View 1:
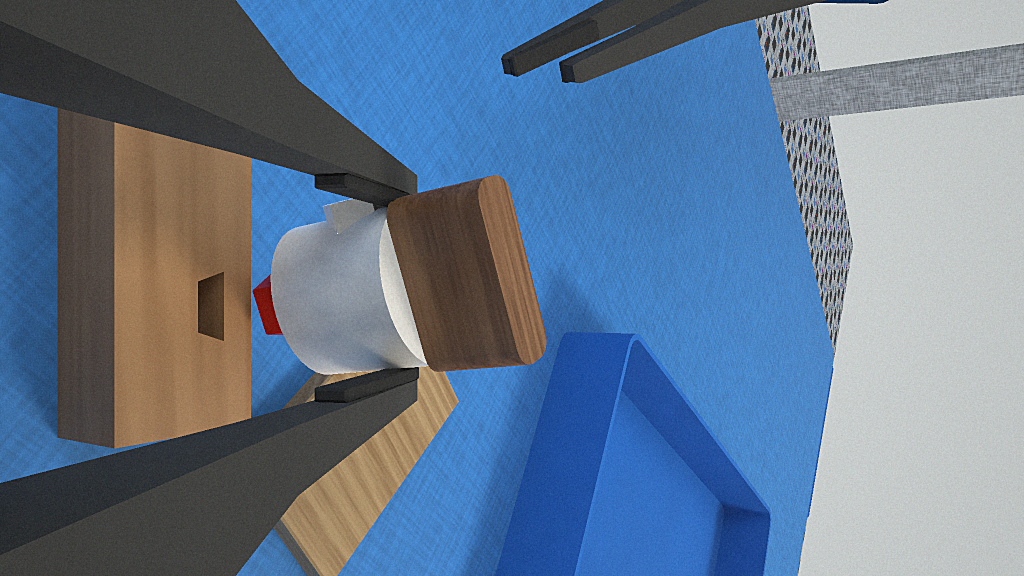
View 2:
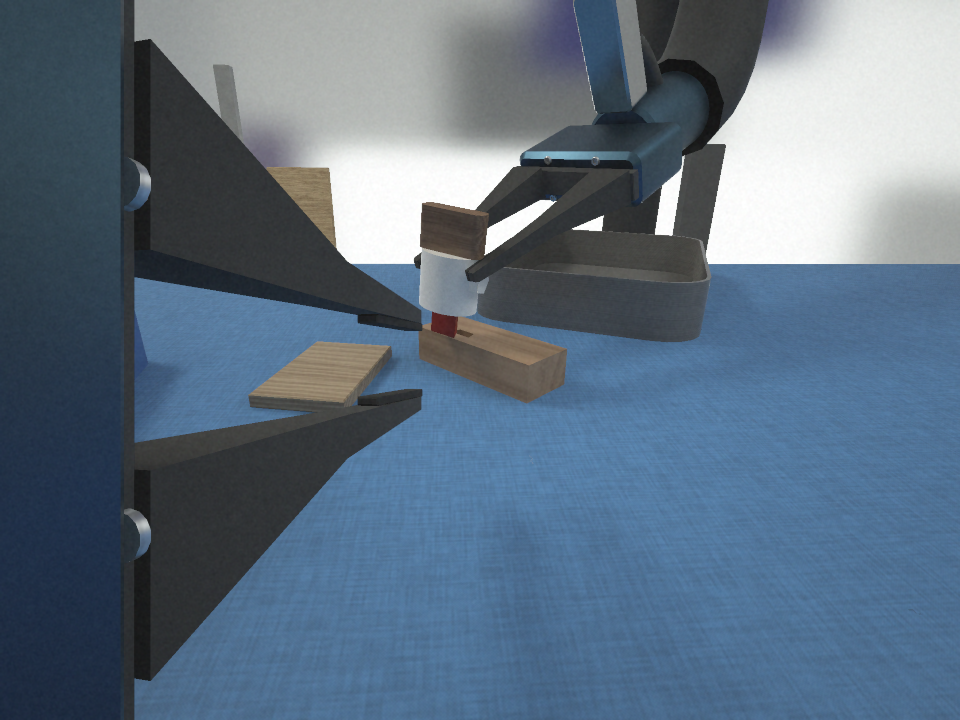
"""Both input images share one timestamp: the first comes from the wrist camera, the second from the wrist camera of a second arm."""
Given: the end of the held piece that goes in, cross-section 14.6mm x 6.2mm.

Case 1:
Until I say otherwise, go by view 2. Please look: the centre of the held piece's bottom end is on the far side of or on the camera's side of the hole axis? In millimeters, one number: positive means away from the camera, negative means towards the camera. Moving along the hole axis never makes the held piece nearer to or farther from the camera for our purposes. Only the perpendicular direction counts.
-8.3

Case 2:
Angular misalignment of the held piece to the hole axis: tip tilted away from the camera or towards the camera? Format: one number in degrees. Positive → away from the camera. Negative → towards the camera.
+5

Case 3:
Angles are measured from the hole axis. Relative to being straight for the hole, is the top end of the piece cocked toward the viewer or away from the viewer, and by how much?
Toward the viewer, 5°

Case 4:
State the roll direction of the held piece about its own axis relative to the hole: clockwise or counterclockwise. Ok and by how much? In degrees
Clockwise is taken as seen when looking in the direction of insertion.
counterclockwise, 16°

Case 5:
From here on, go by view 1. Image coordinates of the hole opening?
(211, 306)

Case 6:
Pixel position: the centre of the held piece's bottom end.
(268, 308)

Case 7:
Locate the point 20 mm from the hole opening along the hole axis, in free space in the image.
(275, 307)

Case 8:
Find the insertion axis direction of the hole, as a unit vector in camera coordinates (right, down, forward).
[-0.84, 0.00, 0.54]

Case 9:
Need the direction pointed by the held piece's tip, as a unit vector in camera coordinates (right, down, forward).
[-0.84, 0.12, 0.53]

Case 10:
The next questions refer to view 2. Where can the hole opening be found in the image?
(463, 333)

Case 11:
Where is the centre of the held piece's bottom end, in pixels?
(445, 332)

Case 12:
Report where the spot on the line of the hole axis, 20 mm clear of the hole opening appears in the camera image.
(463, 298)

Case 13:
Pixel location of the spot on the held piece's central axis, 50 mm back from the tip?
(452, 240)

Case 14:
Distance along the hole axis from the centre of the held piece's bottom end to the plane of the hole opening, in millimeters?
3.0 mm

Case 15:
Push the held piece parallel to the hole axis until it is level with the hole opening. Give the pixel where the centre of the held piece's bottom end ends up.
(445, 338)

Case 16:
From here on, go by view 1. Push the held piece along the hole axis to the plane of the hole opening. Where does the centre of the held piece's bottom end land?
(259, 308)
